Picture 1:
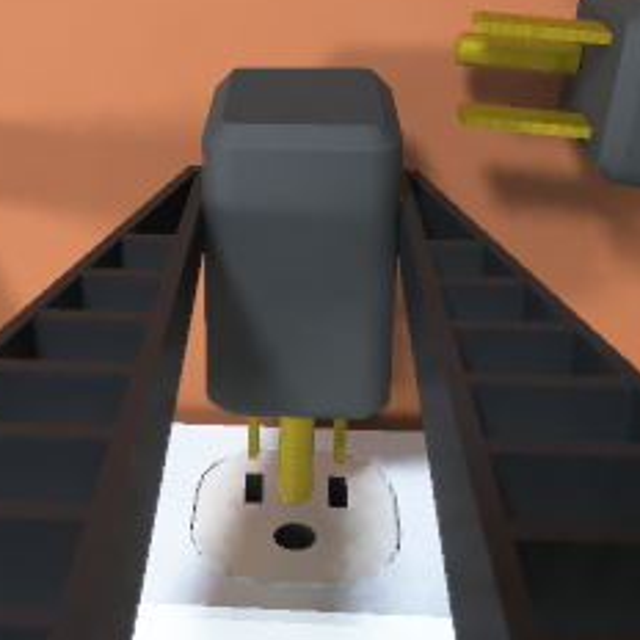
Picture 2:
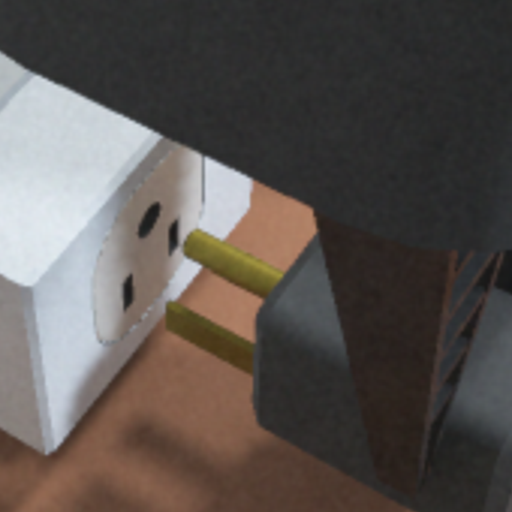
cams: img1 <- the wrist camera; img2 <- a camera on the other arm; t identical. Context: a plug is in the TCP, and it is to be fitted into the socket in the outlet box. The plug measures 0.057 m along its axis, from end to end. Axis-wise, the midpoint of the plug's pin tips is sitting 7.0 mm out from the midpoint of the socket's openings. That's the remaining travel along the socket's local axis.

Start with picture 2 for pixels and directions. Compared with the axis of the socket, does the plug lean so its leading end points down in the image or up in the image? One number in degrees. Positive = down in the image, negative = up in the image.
0.0

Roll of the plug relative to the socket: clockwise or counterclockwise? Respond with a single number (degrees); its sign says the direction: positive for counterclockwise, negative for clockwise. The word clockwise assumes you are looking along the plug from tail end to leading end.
0.0

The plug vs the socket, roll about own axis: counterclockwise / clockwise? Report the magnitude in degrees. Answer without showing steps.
0.0°

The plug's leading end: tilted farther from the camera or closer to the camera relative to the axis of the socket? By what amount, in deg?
0.1° farther
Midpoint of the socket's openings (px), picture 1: (295, 510)
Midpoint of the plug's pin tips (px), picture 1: (296, 470)
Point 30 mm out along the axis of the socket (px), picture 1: (298, 331)
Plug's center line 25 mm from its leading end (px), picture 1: (298, 317)
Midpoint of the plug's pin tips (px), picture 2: (189, 264)
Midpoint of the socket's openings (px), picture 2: (150, 244)
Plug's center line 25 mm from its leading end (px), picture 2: (335, 340)
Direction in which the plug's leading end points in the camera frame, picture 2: [-0.81, -0.43, 0.40]
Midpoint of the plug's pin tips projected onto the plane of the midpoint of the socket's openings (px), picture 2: (150, 244)
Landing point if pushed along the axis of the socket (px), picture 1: (295, 510)
